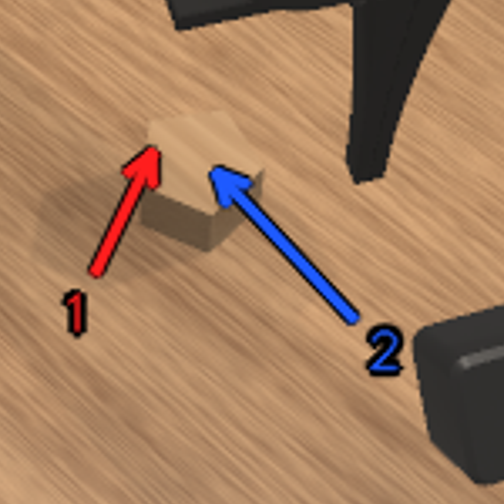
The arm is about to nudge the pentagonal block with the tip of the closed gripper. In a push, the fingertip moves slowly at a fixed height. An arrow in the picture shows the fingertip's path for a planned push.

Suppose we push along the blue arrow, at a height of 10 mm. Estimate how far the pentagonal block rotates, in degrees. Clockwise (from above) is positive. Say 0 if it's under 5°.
-23
